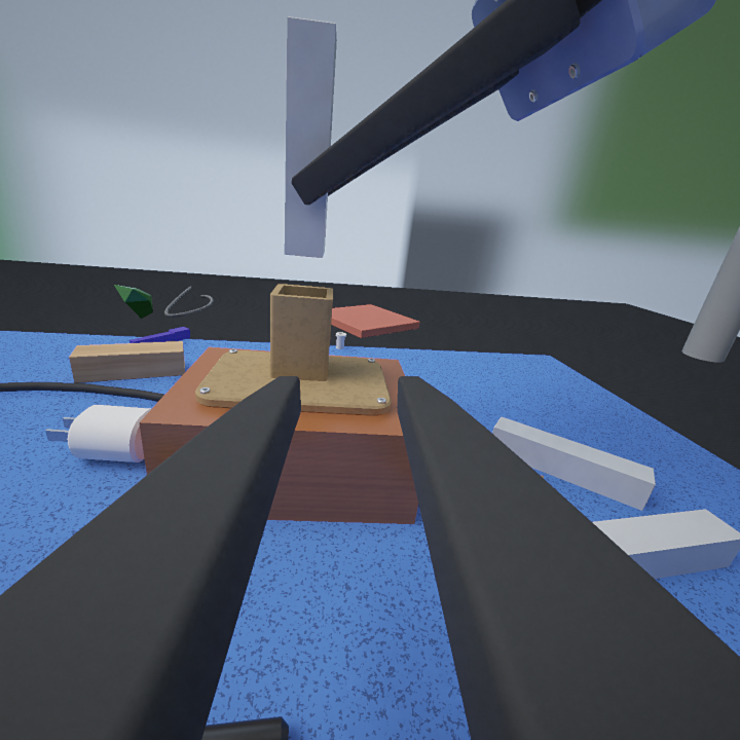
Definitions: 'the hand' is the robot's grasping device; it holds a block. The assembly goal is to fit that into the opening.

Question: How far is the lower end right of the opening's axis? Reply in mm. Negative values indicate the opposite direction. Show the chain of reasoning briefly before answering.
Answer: Lower end at (305, 253), opening at (303, 291)
Gap along the axis ≈ 18.5 mm
Pushed straight in, it lands at (303, 290)
Its miss has a component of 0.1 px right
Scale that way ≈ 1.98 px/mm
Offset = 0.1 / 1.98 = 0.1 mm
Final answer: 0.1

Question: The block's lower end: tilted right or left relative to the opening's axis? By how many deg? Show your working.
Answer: Lower end at (305, 253)
50 mm back along its center line: (309, 135)
If it were straight, that would be at (309, 136)
The difference has a component of 0.3 px left
At about 2.31 px/mm, that's 0.3 / 2.31 = 0.1 mm
Its top leans asin(0.1 / 50) = 0° that way
Final answer: 0°

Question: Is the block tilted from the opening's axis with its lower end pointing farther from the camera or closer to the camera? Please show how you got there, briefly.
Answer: If it were straight, the block would be seen about 84° from end-on
It's seen about 80° from end-on
Its top leans 84 - 80 = 4° closer to the camera, so its lower end points farther from the camera
Final answer: farther

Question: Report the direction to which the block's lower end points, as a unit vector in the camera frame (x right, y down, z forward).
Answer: [-0.10, 0.90, 0.43]

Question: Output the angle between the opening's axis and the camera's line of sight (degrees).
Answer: 79°
